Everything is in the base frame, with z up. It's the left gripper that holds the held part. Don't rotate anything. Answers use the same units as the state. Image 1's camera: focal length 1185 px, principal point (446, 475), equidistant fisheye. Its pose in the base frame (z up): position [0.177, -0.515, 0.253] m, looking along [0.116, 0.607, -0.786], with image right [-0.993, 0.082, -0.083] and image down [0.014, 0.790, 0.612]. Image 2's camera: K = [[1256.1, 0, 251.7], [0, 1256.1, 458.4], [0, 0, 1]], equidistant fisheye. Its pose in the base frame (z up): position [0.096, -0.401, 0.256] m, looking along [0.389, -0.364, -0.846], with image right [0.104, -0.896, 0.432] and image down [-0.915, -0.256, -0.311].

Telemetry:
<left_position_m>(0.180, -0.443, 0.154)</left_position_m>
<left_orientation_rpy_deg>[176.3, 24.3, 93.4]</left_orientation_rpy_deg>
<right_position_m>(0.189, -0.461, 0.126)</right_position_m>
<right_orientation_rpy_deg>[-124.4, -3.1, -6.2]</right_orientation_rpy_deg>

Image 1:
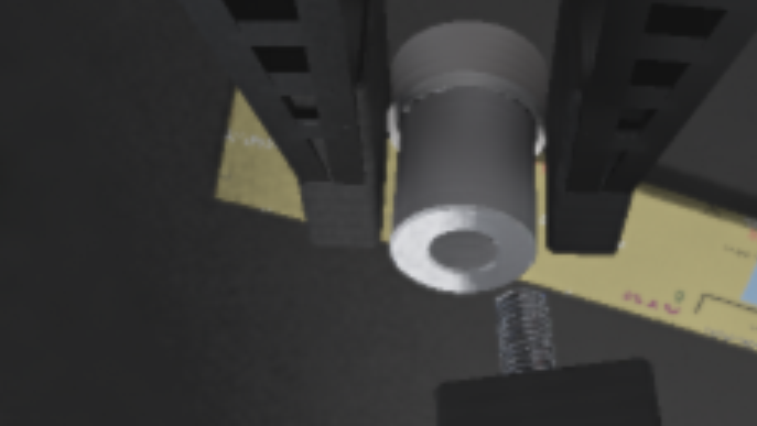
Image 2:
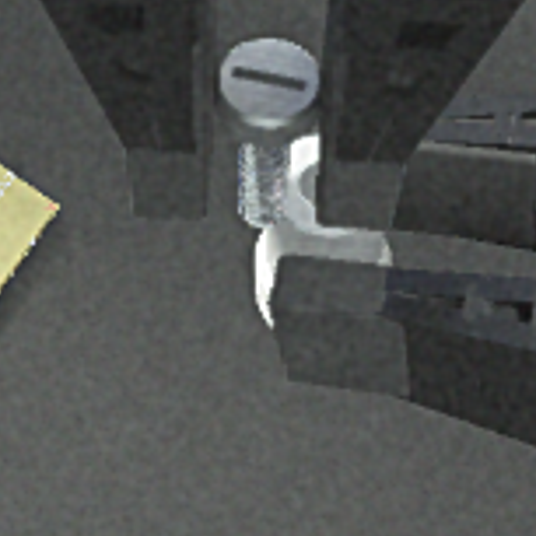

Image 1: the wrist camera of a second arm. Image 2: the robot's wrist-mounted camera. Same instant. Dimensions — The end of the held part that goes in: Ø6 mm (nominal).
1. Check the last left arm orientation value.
[176.3, 24.3, 93.4]
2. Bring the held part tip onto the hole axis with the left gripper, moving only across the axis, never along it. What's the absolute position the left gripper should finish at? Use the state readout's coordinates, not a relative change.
(0.186, -0.450, 0.158)
